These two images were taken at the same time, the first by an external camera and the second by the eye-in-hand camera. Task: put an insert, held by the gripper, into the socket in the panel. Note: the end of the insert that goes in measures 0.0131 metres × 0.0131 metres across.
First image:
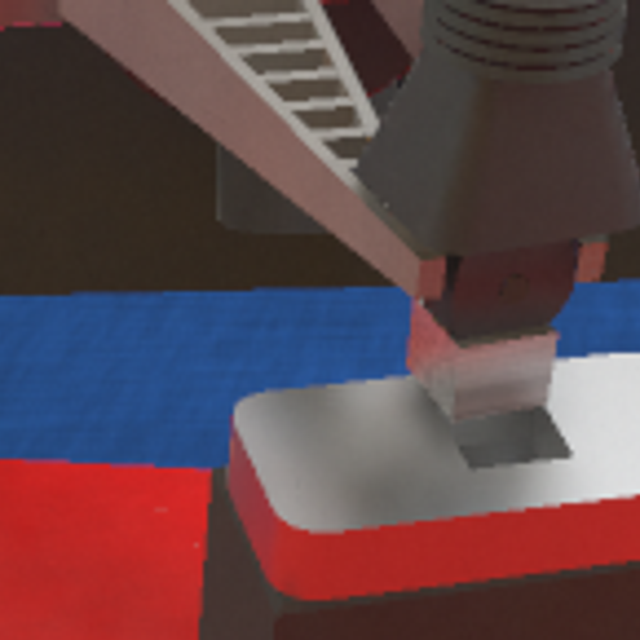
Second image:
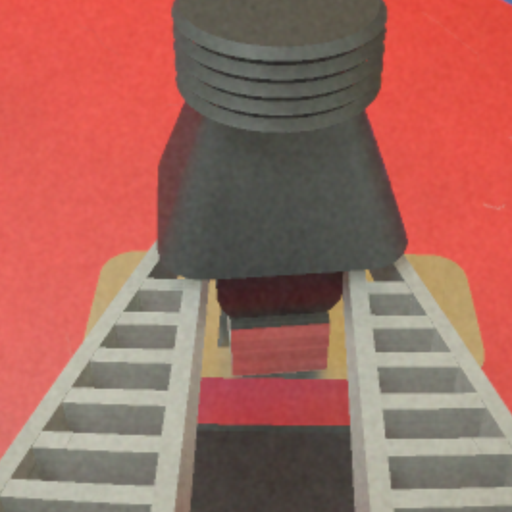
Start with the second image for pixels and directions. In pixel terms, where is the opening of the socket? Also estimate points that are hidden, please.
(265, 315)
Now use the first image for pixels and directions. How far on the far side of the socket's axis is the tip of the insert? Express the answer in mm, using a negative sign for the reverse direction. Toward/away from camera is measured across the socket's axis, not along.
+5
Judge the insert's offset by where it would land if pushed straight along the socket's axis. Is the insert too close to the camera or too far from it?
Too far
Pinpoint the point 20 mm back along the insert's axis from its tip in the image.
(495, 237)
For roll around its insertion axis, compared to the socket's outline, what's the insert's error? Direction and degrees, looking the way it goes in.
Counterclockwise 6°
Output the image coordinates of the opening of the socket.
(504, 430)
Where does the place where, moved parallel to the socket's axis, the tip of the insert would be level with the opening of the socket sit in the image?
(474, 399)
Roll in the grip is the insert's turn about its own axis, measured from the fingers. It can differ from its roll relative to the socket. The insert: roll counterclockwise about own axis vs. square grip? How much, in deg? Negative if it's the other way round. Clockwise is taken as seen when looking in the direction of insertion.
+6
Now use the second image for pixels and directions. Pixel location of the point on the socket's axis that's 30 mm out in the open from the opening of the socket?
(265, 145)
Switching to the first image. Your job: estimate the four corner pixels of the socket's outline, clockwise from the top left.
(434, 403), (537, 391), (575, 457), (469, 469)
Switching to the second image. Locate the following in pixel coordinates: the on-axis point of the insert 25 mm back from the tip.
(276, 206)
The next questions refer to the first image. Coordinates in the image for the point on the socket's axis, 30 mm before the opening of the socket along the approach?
(542, 211)
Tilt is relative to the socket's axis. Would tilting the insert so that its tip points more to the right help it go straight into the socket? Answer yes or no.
no
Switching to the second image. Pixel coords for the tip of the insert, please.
(275, 339)
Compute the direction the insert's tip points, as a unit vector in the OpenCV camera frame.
[-0.01, 0.73, 0.69]
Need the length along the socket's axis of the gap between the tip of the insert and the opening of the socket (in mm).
2
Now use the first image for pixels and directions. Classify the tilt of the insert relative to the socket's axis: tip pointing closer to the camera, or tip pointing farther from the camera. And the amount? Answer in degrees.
4 deg closer
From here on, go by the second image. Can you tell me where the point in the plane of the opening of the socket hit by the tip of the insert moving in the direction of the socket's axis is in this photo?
(274, 347)
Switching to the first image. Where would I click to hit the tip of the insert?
(476, 387)
